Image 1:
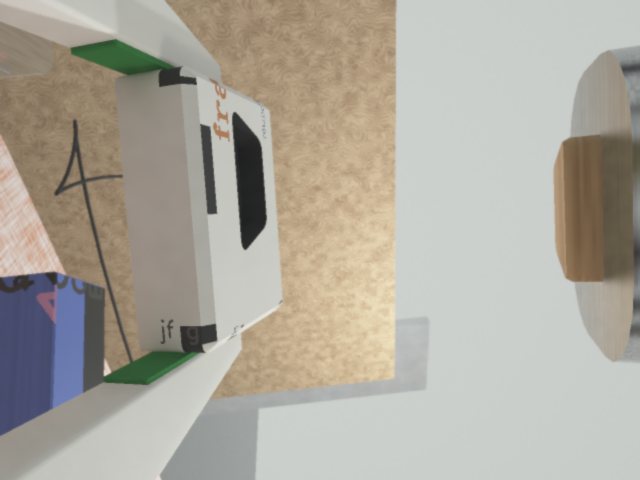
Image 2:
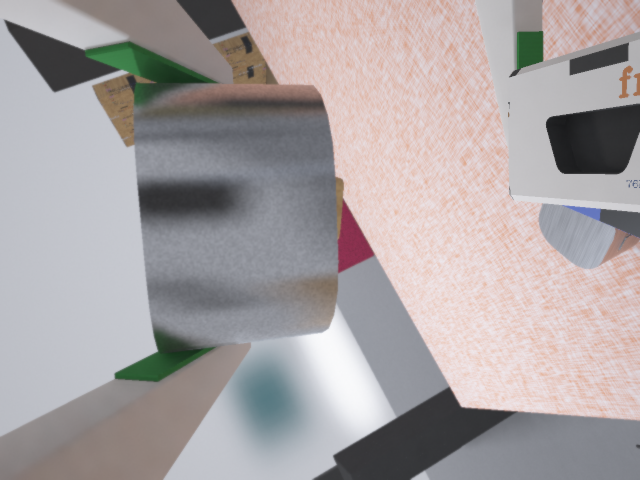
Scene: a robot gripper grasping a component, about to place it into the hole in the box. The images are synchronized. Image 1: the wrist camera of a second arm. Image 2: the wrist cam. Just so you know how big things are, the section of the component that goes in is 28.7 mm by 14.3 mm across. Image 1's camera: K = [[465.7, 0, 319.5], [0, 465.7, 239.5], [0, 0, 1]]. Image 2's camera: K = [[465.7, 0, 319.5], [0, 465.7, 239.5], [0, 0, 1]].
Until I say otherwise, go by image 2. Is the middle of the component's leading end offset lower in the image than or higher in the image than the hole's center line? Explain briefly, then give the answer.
Leading end at (326, 206), hole at (589, 142)
Gap along the axis ≈ 65.2 mm
Pushed straight in, it lands at (558, 181)
Its miss has a component of 35.9 px toward the bottom of the picture
Scale that way ≈ 3.91 px/mm
Offset = 35.9 / 3.91 = 9.2 mm
So: Lower

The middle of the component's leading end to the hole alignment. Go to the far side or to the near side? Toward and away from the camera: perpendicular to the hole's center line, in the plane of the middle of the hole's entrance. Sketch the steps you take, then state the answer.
Image 2: leading end at (326, 206), hole at (589, 142)
Image 1: leading end at (559, 209), hole at (251, 182)
Let g be the gap along the axis, d the offset away from image 2's camera, and s the offset downward in image 2
s ≈ 9.2 mm
In image 2 it looks 53.6 mm out along the axis: 0.71 g + 0.7 d - 0.03 s = 53.6
In image 1 it looks 10.8 mm across the axis (down is positive): 1.0 d = 10.8
Solving: g = 65.2 mm, d = 10.8 mm
So: Near side

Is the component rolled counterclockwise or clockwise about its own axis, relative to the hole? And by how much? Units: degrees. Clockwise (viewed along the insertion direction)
Counterclockwise, 1°
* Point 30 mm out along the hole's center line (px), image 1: (383, 172)
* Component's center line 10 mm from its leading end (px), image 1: (614, 206)
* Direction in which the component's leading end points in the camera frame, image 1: [-0.94, 0.04, 0.33]
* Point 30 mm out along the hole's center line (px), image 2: (482, 151)
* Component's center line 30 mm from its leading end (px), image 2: (195, 214)
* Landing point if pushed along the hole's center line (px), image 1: (270, 224)

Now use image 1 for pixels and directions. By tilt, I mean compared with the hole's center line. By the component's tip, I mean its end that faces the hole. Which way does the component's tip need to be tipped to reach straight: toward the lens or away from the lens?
Toward the lens, by 3°.

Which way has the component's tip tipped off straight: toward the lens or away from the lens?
Away from the lens, by 3°.
